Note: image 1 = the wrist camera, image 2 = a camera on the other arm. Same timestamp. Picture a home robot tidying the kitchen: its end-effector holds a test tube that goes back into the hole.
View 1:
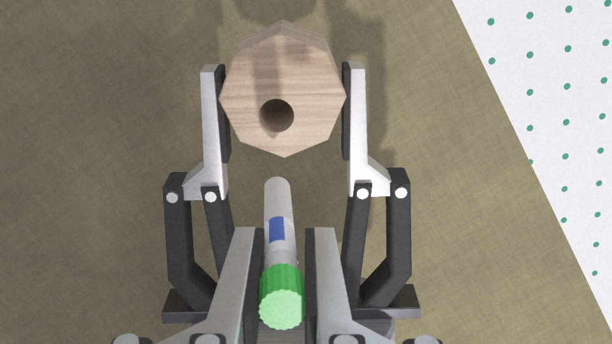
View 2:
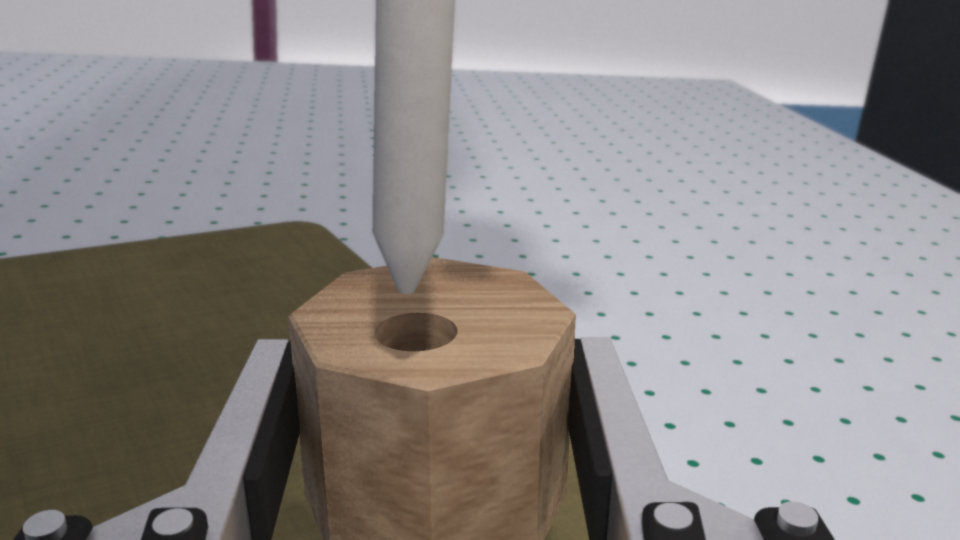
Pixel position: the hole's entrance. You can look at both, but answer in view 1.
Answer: [276, 115]

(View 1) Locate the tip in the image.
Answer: [276, 179]

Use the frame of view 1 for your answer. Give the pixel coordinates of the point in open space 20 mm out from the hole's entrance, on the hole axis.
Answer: [274, 133]

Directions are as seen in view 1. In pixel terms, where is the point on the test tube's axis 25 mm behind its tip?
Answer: [278, 211]

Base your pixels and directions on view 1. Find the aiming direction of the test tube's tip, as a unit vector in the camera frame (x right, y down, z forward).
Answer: [-0.07, -0.38, 0.92]

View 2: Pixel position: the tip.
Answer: [406, 290]

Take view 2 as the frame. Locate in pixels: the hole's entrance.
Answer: [416, 331]

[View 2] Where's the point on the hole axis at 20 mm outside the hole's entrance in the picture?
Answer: [412, 205]

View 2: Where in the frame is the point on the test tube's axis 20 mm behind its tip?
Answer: [411, 134]

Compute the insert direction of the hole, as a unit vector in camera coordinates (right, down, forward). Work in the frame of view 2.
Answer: [0.00, 0.91, 0.40]

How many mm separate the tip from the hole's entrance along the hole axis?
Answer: 15.3 mm

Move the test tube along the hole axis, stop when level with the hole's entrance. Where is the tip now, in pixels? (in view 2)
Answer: [409, 395]

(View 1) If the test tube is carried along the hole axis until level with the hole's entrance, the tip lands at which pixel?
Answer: [278, 163]

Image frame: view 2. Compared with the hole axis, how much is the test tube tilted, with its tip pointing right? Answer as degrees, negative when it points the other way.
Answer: -3

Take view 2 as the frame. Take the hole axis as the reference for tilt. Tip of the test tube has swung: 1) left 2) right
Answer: 1

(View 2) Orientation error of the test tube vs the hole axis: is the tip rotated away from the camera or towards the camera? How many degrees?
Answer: 0 deg

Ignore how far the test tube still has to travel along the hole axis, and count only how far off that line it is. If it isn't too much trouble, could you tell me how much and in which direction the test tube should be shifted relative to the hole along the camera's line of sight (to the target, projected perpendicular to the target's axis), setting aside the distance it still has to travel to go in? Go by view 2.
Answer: 18.0 mm away from the camera

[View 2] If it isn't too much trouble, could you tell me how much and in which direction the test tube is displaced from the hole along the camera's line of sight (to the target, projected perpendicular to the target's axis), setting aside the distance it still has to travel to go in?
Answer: 18.0 mm toward the camera
